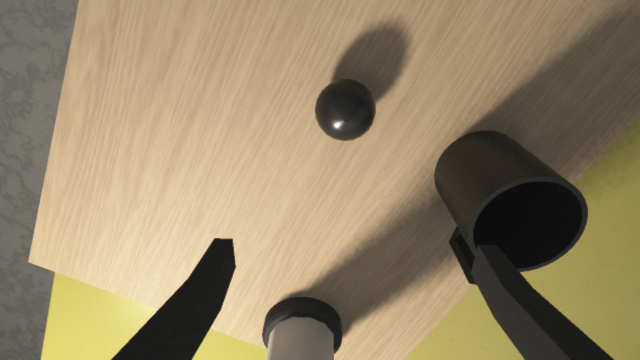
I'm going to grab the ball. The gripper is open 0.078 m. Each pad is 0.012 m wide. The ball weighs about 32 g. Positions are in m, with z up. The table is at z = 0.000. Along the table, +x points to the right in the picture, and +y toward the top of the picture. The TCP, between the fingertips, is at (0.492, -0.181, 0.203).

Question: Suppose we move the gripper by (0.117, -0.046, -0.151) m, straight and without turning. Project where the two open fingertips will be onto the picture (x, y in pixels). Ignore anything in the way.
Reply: (442, 178) and (547, 180)

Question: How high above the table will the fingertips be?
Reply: 0.052 m

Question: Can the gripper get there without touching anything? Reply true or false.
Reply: false

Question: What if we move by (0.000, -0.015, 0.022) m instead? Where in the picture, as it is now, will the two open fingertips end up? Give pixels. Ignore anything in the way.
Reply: (222, 342) and (491, 350)

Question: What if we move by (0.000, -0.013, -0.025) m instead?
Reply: (252, 239) and (445, 244)

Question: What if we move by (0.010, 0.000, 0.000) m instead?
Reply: (264, 253) and (505, 259)
